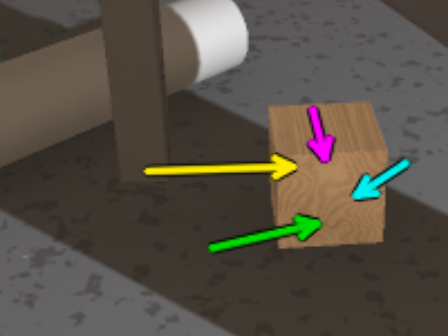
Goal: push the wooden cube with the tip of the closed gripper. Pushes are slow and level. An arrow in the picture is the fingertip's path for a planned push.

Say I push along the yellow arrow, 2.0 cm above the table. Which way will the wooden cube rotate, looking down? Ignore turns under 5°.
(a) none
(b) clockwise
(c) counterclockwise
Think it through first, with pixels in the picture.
The push goes from (147, 171) to (292, 166).
In the picture, it goes mostly right.
The center of mass is at (325, 173). Projected to the push's height, it's at (325, 165).
The push's line passes through the center of mass.
Pushing right, through the center of mass, slides it with almost no turn.
Answer: a
